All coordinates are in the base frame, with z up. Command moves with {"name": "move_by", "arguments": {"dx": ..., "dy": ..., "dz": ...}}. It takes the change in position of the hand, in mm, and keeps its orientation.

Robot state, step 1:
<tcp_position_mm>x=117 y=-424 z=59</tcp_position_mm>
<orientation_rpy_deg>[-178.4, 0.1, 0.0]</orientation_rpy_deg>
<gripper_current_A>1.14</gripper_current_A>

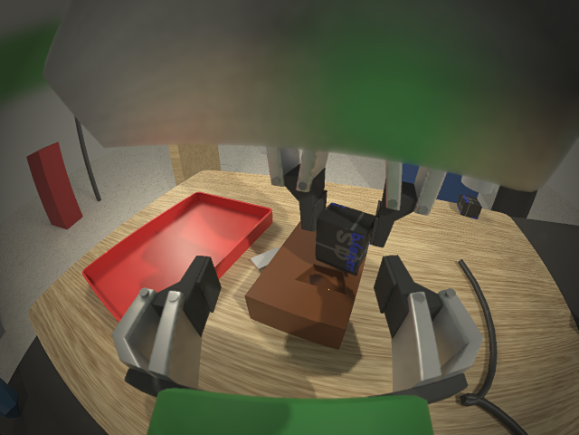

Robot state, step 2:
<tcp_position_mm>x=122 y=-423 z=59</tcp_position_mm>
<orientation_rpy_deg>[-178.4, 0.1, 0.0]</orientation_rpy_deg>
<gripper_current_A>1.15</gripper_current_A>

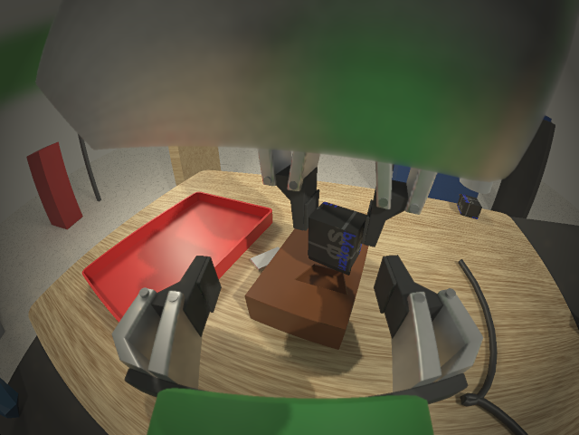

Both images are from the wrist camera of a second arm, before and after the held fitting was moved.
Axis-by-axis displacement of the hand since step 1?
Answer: x=5 y=1 z=0
